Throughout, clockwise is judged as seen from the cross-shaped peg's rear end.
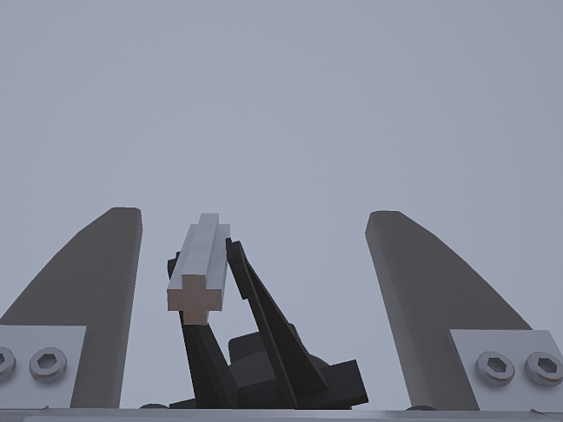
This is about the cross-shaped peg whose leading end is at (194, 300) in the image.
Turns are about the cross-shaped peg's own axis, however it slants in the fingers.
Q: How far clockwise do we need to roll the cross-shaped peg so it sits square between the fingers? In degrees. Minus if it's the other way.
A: 16
